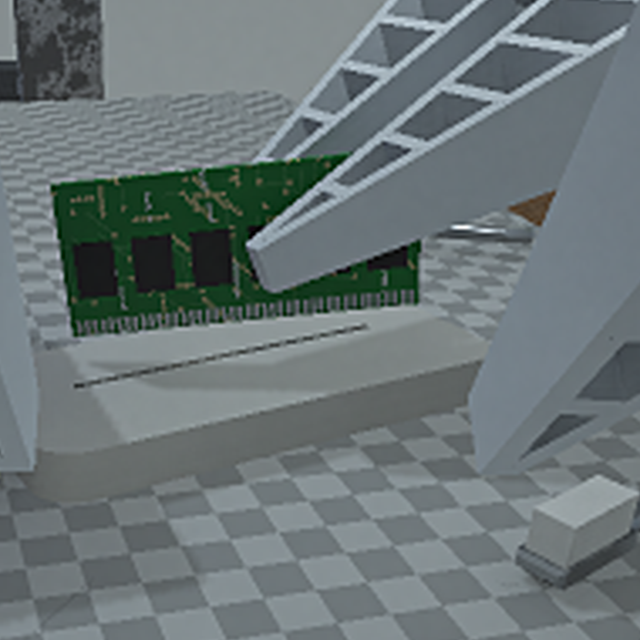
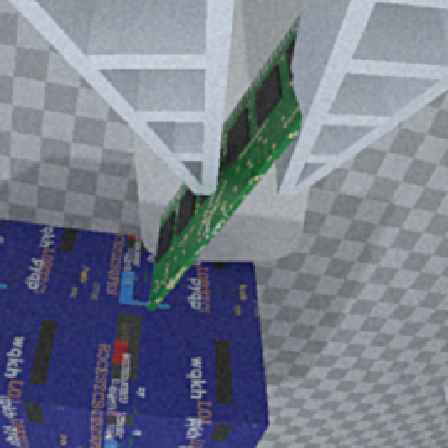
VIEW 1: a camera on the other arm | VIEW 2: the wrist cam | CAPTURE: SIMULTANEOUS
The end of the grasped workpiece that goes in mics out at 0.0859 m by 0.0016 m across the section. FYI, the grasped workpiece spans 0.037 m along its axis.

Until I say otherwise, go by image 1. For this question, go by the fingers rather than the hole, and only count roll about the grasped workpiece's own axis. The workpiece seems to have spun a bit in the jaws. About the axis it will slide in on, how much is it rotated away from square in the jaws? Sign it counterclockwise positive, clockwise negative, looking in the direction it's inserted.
-27°
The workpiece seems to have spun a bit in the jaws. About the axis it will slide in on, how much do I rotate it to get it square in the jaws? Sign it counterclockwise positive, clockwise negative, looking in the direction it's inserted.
27°
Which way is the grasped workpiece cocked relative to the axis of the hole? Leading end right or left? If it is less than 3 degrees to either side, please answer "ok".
Right
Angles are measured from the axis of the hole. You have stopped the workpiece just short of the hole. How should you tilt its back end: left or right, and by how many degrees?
Right, 6°
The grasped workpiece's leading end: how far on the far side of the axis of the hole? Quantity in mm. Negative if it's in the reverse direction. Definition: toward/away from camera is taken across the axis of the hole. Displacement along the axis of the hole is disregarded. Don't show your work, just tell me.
-2.5
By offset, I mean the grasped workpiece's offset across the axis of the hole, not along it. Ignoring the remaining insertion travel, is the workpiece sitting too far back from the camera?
No.
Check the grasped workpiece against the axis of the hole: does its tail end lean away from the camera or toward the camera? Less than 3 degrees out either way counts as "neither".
neither
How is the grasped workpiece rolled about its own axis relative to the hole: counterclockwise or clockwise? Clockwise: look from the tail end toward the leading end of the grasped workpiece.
Clockwise
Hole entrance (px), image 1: x=230, y=354
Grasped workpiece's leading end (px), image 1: x=244, y=319
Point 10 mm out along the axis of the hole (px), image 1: x=231, y=317
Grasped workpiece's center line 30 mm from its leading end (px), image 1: x=236, y=198
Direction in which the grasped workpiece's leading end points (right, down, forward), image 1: [0.10, 0.86, 0.50]
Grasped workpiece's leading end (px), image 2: x=229, y=119
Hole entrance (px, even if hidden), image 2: x=214, y=105
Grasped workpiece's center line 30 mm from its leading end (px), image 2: x=227, y=194
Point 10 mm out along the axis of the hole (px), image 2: x=215, y=123
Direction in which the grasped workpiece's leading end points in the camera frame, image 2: [0.06, -0.71, 0.71]
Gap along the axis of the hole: 10.4 mm
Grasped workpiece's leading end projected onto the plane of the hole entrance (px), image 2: x=227, y=101
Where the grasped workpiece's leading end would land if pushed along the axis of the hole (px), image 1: x=242, y=358
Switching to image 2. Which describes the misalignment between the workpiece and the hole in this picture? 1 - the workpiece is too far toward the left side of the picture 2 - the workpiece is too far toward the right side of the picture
2
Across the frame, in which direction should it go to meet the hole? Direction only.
left
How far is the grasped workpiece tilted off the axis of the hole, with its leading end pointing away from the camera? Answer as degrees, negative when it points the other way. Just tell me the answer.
-4
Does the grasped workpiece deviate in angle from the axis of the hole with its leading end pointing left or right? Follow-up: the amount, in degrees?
Right, 4 degrees
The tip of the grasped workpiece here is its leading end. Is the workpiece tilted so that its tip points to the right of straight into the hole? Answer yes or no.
yes
